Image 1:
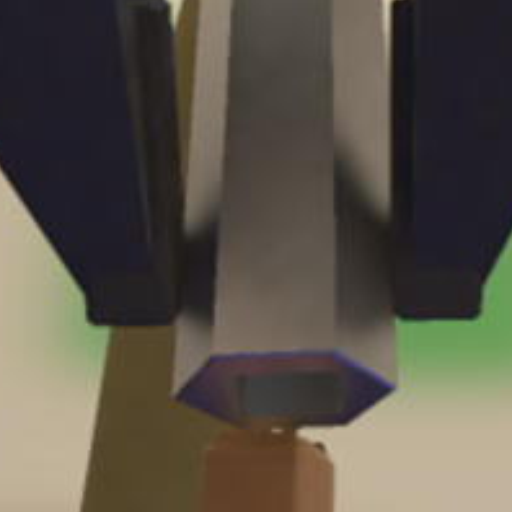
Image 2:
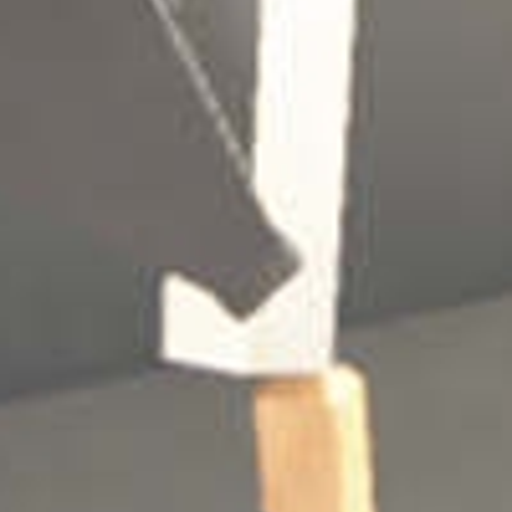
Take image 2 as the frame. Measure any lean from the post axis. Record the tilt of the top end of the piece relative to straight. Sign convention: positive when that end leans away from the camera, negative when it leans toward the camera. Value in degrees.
2.3°

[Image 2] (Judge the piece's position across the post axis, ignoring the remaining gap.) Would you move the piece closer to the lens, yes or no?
No

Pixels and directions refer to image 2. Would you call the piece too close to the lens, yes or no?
Yes

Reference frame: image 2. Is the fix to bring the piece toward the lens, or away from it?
Away from the lens, 1.5 mm.

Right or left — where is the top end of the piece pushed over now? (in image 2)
It is pushed over to the right.

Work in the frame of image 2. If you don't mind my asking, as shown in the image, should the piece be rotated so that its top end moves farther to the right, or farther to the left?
Its top end should move 7.8° farther to the left.

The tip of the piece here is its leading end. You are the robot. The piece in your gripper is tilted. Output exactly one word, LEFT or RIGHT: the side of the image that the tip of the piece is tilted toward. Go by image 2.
LEFT

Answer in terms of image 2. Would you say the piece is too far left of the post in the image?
Yes

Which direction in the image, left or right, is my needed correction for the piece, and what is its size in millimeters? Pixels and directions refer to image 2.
Right, 6.1 mm

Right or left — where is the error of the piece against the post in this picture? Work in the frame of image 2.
Left
